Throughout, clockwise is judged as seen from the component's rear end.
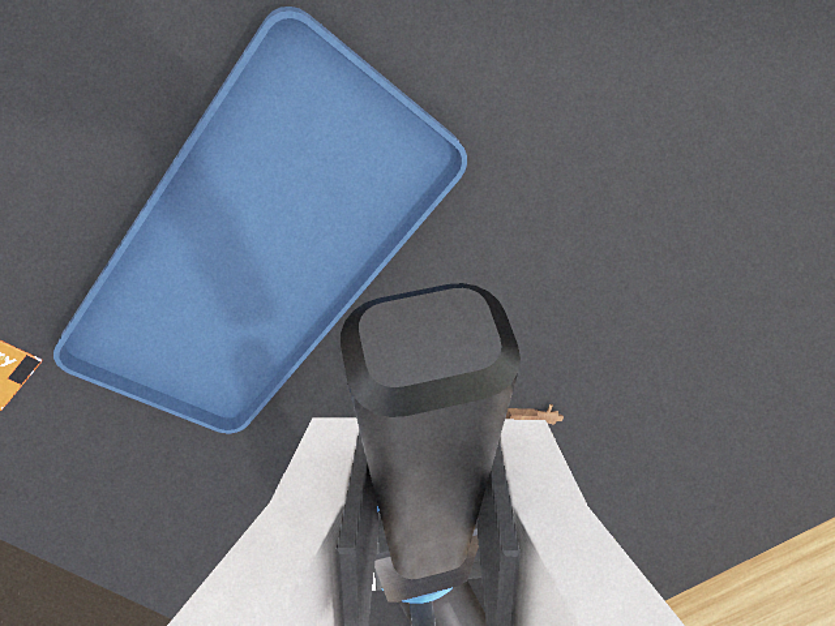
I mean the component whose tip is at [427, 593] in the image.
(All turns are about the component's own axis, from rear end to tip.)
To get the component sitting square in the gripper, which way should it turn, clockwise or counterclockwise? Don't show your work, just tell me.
clockwise
